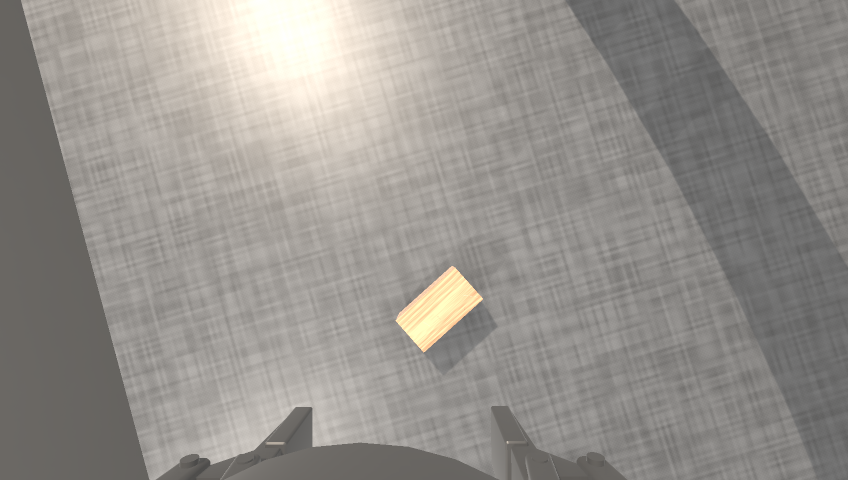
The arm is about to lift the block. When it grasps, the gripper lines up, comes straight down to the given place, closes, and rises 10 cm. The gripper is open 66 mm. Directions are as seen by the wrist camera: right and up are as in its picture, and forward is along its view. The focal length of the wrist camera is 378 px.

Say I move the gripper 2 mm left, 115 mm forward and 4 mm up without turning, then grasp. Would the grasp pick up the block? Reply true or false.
false

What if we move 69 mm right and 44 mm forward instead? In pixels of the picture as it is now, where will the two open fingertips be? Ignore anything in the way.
(481, 389) and (617, 388)

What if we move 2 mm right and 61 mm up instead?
(318, 272) and (496, 271)
